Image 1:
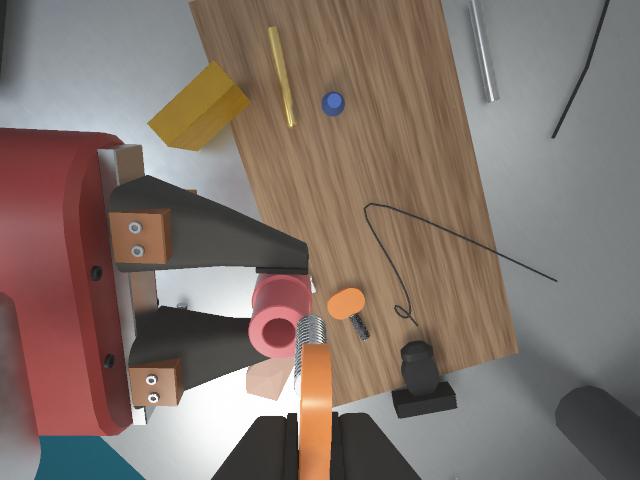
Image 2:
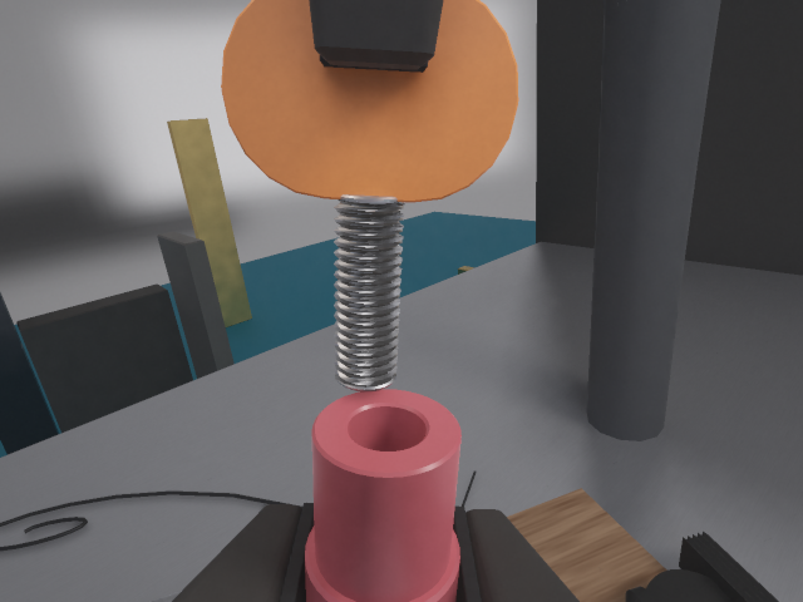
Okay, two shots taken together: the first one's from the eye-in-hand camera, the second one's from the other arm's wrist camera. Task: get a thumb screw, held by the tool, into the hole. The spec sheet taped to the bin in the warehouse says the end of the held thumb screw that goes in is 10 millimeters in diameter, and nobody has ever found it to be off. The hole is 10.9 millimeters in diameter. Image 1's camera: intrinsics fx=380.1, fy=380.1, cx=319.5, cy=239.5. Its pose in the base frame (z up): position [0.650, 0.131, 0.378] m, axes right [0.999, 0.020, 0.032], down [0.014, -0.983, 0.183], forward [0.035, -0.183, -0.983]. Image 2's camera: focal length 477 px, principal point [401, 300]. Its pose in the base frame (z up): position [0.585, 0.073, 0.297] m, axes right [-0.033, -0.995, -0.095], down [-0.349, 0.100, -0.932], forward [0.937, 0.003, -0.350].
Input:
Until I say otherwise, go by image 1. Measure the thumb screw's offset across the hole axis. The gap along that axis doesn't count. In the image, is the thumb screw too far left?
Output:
No
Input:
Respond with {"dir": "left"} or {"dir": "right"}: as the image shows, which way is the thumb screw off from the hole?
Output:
{"dir": "right"}
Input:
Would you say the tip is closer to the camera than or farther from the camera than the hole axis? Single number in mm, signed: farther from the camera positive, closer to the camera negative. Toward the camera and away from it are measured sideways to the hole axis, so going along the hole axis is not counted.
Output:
-3.5
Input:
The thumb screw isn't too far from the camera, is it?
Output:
No, it isn't.
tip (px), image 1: [311, 327]
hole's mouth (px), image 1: [279, 333]
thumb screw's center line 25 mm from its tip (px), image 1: [312, 377]
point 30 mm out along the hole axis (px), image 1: [273, 396]
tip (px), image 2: [365, 376]
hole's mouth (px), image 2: [387, 425]
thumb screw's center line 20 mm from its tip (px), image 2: [368, 253]
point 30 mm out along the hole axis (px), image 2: [394, 206]
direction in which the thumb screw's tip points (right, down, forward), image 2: [-0.05, 0.94, 0.34]
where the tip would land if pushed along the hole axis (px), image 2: [365, 386]
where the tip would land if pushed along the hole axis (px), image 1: [311, 324]
